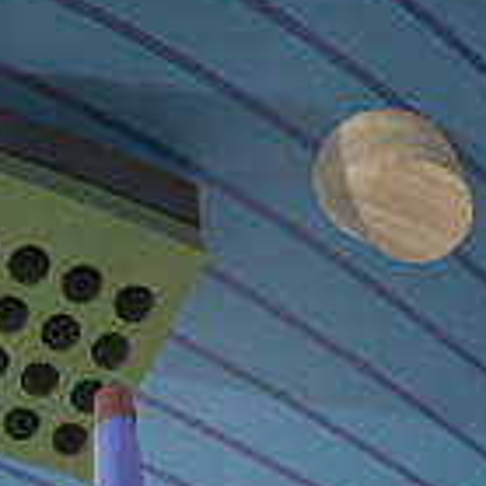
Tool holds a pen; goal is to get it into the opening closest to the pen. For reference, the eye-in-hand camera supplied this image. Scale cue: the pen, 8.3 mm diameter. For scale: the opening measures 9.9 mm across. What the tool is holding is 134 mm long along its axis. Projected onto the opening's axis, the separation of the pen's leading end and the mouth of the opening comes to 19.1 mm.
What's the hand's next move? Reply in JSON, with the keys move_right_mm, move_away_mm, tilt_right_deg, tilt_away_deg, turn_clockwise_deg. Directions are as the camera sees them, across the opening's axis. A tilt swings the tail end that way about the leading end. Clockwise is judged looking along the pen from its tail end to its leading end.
{"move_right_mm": 0.0, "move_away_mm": 0.4, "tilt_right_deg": 0, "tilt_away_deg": 0, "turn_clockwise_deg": 0}
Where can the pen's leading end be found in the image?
(112, 380)
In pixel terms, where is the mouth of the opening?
(111, 351)
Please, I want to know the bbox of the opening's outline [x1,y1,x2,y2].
[90, 332, 132, 369]
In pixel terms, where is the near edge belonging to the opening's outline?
(110, 332)
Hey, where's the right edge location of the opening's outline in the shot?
(132, 350)
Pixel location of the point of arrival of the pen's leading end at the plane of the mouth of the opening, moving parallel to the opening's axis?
(111, 349)
